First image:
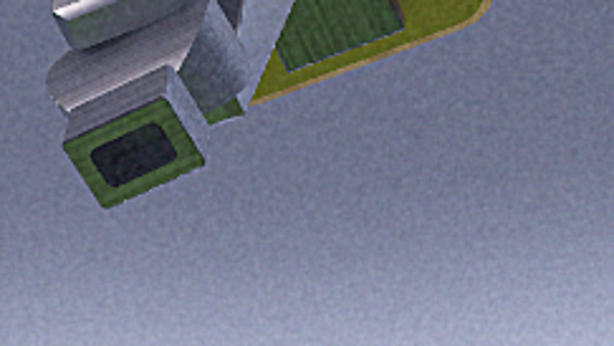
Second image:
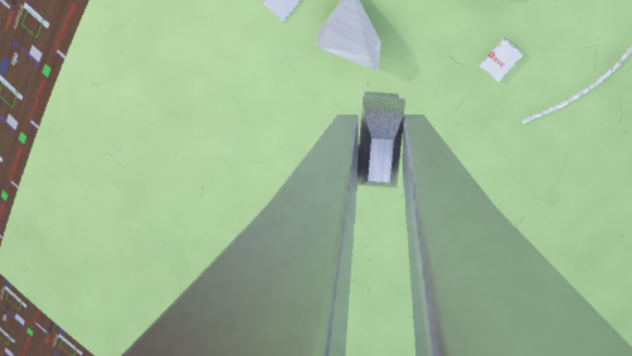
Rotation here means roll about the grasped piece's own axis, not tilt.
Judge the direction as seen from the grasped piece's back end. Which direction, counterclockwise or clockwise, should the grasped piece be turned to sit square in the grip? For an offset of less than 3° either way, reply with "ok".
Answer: Counterclockwise
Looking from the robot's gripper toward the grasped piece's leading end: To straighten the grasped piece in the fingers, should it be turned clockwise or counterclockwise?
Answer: Counterclockwise
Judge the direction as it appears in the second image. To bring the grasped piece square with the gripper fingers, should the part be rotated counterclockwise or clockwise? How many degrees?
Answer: 5° counterclockwise
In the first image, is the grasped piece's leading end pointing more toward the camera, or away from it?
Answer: Toward
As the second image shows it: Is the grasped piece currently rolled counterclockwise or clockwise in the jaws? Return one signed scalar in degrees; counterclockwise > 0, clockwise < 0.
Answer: -5
